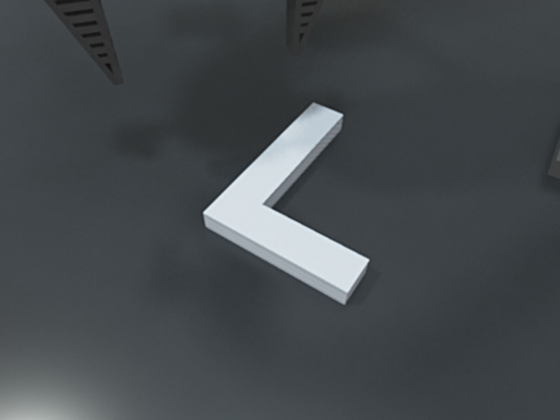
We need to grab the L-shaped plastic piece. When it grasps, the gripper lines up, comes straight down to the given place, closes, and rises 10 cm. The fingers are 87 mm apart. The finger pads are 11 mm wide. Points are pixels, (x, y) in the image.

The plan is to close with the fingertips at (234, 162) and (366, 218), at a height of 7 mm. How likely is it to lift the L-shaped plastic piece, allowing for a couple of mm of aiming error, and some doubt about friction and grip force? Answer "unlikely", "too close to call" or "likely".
likely
